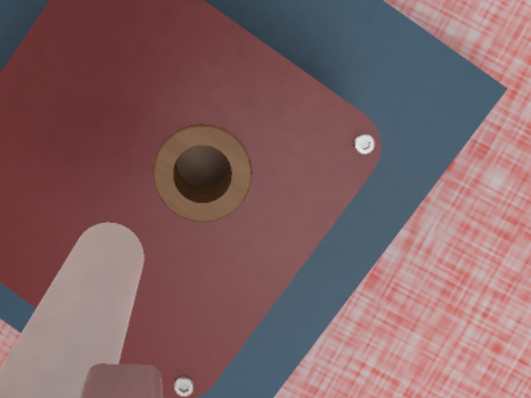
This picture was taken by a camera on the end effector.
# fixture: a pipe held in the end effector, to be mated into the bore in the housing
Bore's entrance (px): (202, 174)
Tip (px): (108, 257)
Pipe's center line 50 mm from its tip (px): (53, 389)

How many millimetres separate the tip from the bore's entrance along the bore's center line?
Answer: Unclear from nearly end-on: probably 39 to 57 mm. A look from the side would help.
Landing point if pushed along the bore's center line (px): (132, 199)

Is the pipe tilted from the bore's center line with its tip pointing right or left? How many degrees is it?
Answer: Left, 0.8°

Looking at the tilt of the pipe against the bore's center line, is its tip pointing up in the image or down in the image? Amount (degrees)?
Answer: Down, 2.1°

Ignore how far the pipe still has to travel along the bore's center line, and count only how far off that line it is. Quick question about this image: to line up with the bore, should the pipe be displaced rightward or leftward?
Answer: It should be displaced rightward.

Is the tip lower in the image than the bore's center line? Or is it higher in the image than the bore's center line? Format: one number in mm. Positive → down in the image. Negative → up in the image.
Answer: 6

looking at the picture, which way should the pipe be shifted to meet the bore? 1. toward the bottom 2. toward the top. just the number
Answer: 2
